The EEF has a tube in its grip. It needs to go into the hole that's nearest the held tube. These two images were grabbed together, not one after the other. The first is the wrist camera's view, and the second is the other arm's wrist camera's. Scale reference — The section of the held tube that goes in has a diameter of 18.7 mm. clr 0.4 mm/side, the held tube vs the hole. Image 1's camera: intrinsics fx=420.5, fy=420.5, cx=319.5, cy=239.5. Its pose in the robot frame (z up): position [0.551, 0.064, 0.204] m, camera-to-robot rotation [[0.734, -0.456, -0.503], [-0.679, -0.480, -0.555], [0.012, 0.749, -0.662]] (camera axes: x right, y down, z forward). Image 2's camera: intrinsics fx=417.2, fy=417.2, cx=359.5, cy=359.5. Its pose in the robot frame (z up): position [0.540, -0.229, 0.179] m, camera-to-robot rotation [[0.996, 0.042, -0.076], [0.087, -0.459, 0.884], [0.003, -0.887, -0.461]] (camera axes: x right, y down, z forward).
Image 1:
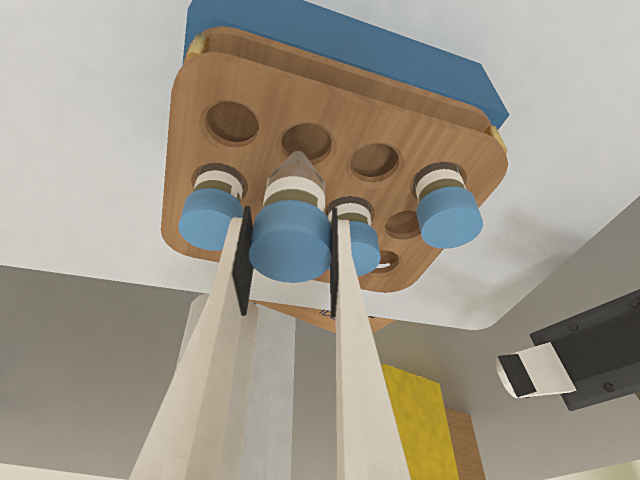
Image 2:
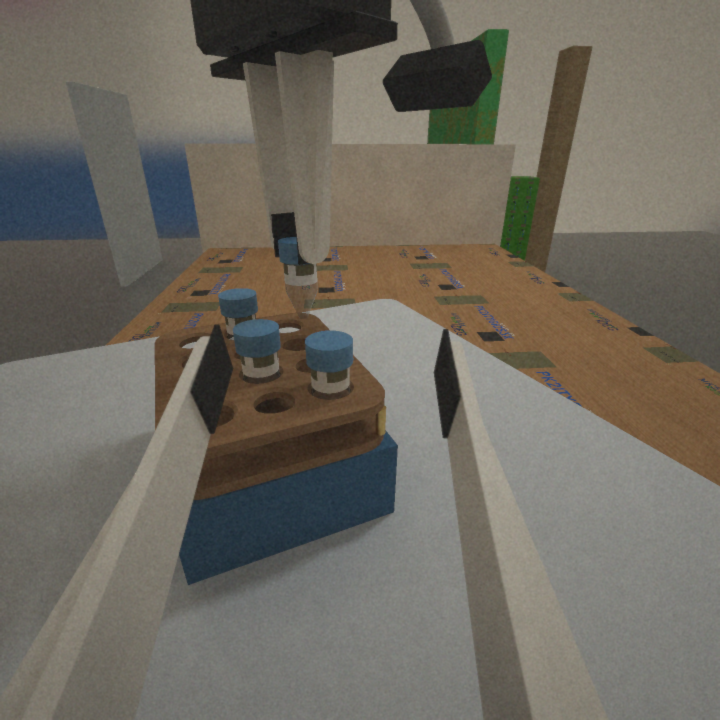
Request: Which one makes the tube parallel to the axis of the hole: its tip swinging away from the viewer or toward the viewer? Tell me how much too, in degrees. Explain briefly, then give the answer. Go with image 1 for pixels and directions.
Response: Tip at [298, 156]
30 mm back along its center line: [293, 217]
If it were straight, that would be at [296, 218]
The difference has a component of 1.0 px toward the viewer
At about 2.35 px/mm, that's 1.0 / 2.35 = 0.4 mm
Its back end leans asin(0.4 / 30) = 1° that way, so its tip points away from the viewer
So: 1 degree toward

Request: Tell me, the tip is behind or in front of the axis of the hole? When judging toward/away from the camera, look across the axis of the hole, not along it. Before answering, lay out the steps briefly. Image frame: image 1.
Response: Image 1: tip at [298, 156], hole at [306, 148]
Image 2: tip at [303, 317], hole at [298, 342]
Let g be the gap along the axis, d the offset away from image 1's camera, and s the offset to the right in image 1
s ≈ -2.9 mm
In image 1 it looks 2.8 mm out along the axis: 0.59 g + 0.81 d + 0.01 s = 2.8
In image 2 it looks 14.8 mm out along the axis: 0.91 g - 0.21 d - 0.36 s = 14.8
Solving: g = 13.6 mm, d = -6.4 mm
So: In front

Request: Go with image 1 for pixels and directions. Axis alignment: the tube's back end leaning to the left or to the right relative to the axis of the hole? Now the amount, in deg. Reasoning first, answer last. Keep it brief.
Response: Tip at [298, 156]
30 mm back along its center line: [293, 217]
If it were straight, that would be at [296, 218]
The difference has a component of 2.6 px to the left
At about 3.36 px/mm, that's 2.6 / 3.36 = 0.8 mm
Its back end leans asin(0.8 / 30) = 2° that way, so its tip points to the right
So: 2 degrees left

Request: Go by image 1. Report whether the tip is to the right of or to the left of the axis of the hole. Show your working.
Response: Tip at [298, 156], hole at [306, 148]
Gap along the axis ≈ 13.6 mm
Pushed straight in, it lands at [299, 133]
Its miss has a component of 7.7 px to the left
Scale that way ≈ 2.68 px/mm
Offset = 7.7 / 2.68 = 2.9 mm
So: Left
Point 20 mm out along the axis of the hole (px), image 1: [305, 183]
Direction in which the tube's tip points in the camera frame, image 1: [0.01, -0.74, 0.67]
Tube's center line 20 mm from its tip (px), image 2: [301, 285]
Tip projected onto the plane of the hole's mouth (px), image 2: [304, 338]
